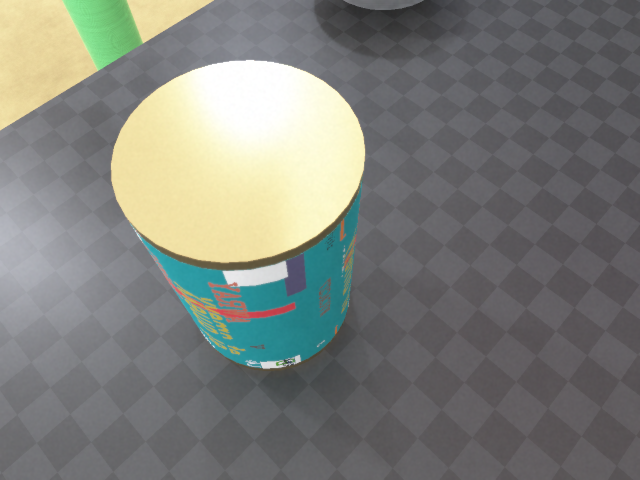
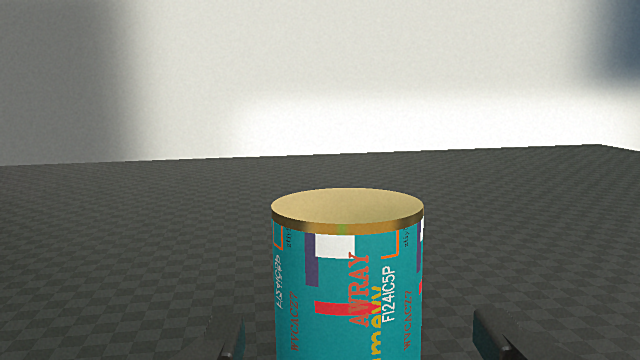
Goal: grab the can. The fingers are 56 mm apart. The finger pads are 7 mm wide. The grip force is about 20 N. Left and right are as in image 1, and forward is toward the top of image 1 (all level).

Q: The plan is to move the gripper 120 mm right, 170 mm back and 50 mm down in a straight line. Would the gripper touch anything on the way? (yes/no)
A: yes
